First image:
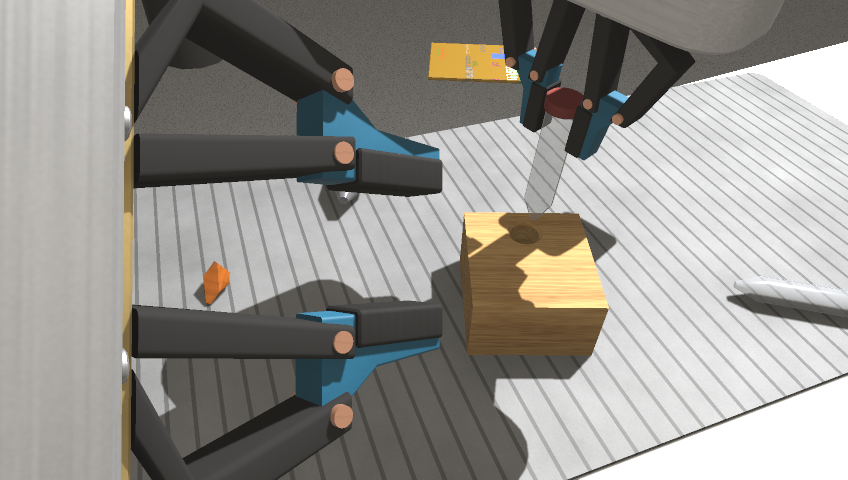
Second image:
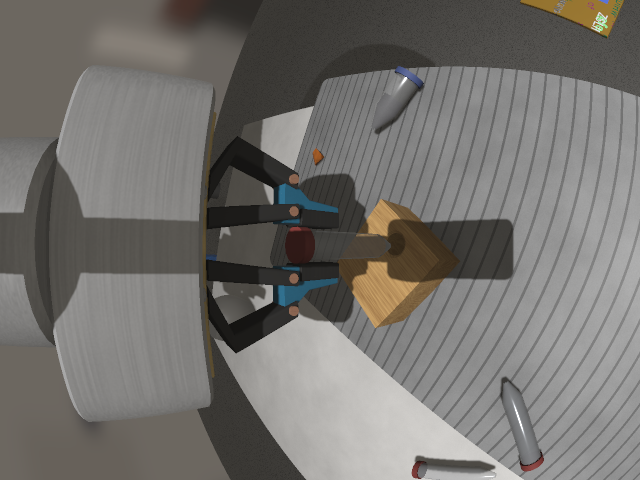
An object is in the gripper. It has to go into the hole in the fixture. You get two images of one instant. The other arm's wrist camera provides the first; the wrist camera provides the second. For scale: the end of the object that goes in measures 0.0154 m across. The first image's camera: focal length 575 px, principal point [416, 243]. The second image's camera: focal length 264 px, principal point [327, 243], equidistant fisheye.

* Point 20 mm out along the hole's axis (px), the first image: [530, 205]
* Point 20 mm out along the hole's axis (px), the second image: [376, 242]
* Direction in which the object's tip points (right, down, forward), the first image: [-0.05, 0.69, 0.72]
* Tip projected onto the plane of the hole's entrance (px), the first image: [530, 231]
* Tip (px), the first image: [533, 218]
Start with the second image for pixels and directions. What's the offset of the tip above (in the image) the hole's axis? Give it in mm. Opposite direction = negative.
-1.7
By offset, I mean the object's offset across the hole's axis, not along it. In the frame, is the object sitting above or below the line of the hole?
Below
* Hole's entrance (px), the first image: [524, 232]
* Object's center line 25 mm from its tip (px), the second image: [365, 245]
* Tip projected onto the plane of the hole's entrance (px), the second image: [397, 246]
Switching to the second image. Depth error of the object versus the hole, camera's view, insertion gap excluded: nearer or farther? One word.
nearer
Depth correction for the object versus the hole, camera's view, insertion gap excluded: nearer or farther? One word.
farther
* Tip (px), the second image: [388, 245]
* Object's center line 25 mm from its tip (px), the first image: [542, 183]
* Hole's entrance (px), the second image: [393, 244]
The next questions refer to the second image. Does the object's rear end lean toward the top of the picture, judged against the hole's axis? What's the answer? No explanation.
No
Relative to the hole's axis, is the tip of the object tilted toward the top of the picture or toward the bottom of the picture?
Up
